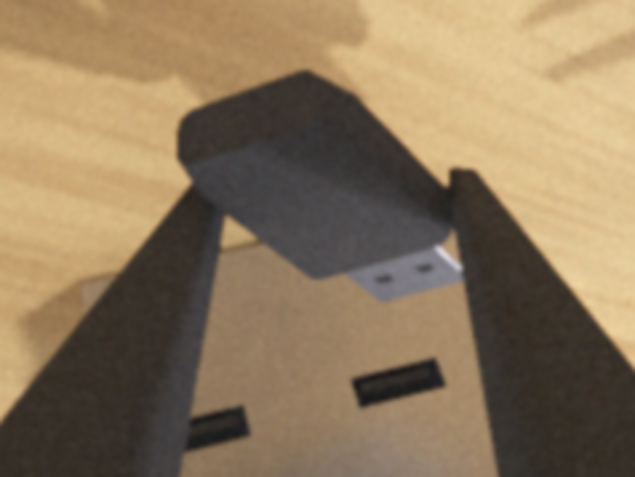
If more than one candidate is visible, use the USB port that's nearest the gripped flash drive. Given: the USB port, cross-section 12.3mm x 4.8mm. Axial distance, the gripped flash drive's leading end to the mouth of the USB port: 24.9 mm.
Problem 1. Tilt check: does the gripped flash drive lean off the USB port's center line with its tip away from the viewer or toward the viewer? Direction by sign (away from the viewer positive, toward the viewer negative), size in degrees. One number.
13

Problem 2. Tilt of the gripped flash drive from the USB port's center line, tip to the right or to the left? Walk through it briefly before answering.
Tip at (424, 274)
30 mm back along its center line: (297, 163)
If it were straight, that would be at (441, 105)
The difference has a component of 137.9 px to the left
At about 9.79 px/mm, that's 137.9 / 9.79 = 14.1 mm
Its back end leans asin(14.1 / 30) = 28° that way, so its tip points to the right
Final answer: Right

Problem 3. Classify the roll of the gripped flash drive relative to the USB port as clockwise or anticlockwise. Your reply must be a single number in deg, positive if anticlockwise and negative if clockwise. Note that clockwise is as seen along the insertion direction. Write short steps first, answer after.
Across its tip, its midline runs from (379, 287) to (470, 262)
Matched to the USB port, that would run from (382, 298) to (467, 250)
So it's rolled about 16° clockwise
Final answer: -16

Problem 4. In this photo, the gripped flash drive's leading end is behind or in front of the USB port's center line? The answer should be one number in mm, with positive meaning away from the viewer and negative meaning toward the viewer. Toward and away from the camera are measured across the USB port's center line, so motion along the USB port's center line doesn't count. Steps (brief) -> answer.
Tip at (424, 274), USB port at (398, 382)
Gap along the axis ≈ 24.9 mm
Pushed straight in, it lands at (413, 381)
Its miss has a component of 2.5 px away from the viewer
Scale that way ≈ 6.64 px/mm
Offset = 2.5 / 6.64 = 0.4 mm
Final answer: 0.4

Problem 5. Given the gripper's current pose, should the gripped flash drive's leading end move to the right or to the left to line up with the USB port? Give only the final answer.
Left
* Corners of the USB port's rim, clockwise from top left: (349, 377), (436, 356), (447, 387), (359, 409)
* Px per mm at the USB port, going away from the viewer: 6.7
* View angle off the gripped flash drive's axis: 35°
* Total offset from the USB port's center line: 2.1 mm
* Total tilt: 31°
